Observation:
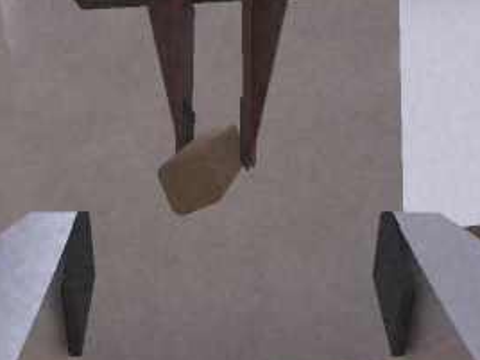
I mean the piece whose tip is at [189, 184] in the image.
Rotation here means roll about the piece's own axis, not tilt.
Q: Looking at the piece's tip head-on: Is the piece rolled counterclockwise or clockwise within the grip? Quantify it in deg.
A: Counterclockwise, 20°
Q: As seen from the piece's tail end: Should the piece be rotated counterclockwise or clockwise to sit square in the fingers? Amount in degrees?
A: Counterclockwise, 20°
